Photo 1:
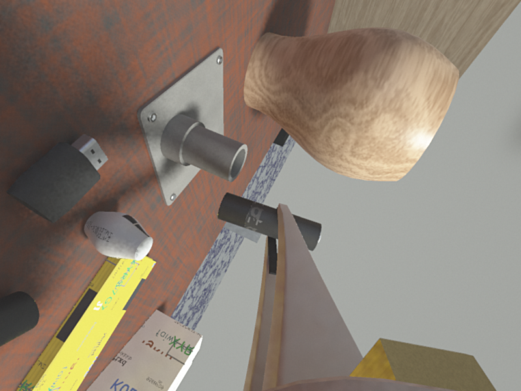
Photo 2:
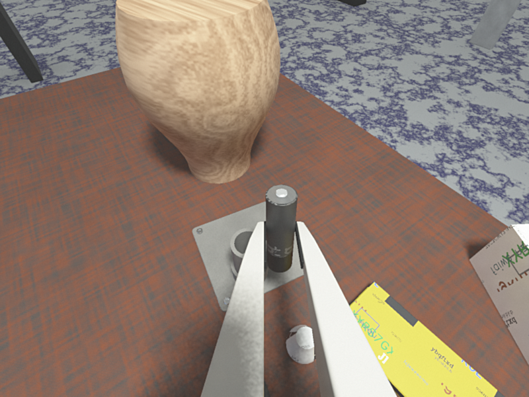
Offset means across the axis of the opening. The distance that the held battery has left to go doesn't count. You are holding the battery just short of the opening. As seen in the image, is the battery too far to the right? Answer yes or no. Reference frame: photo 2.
Yes
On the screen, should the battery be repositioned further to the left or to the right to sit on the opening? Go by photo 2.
It should be repositioned further to the left.
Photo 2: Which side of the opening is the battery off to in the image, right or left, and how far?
Right, 18 mm
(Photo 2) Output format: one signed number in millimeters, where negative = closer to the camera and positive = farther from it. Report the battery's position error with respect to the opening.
-14
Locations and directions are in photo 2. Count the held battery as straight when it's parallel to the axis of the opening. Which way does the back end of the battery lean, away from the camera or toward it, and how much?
Away from the camera, 9.2 degrees.
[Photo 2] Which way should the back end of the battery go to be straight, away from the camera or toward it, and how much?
Toward the camera, 9.2 degrees.
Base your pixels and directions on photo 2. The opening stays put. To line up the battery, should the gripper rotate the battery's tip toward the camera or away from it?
Rotate the tip 9.2° away from the camera.
